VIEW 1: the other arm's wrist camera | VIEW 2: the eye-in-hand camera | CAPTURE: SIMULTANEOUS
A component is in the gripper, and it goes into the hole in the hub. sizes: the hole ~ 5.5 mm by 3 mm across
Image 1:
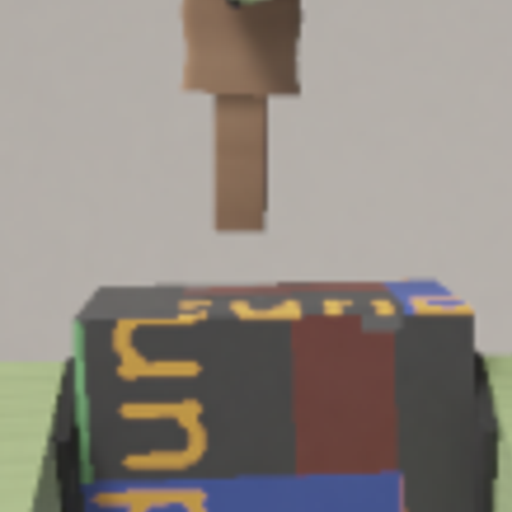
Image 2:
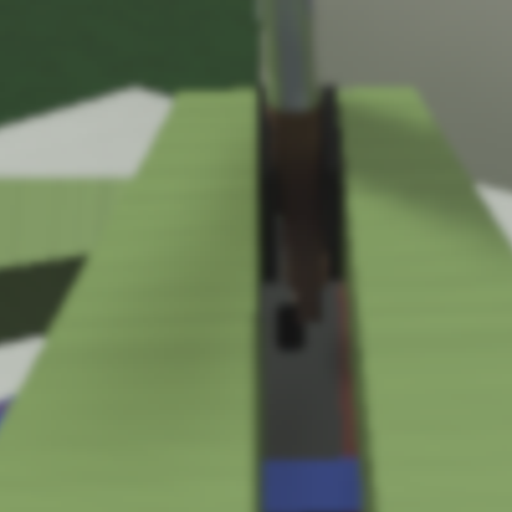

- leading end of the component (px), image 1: (239, 231)
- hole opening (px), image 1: (234, 298)
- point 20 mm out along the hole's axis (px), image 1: (225, 83)
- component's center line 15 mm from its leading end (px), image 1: (241, 69)
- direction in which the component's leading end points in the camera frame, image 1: [-0.05, 0.96, 0.28]
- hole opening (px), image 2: (291, 327)
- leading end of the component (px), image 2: (309, 302)
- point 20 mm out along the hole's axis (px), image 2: (286, 223)
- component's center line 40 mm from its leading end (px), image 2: (293, 78)
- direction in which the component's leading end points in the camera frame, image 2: [-0.07, 0.46, 0.88]
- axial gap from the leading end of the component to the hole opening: 6.3 mm
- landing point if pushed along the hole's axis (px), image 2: (310, 332)
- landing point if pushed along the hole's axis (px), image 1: (242, 296)

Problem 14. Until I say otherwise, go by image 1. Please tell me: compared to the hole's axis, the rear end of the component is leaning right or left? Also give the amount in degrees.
right, 3°

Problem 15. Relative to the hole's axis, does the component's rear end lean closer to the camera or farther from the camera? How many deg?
closer, 1°

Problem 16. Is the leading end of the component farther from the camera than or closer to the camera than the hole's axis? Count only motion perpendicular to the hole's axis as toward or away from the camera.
farther

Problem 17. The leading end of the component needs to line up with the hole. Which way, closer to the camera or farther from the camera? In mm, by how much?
closer, 2.0 mm

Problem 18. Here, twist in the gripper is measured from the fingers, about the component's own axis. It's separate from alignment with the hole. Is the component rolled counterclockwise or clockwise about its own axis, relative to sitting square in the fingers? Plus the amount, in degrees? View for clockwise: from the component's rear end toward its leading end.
0°

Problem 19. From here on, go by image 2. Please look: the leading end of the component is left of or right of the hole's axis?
right
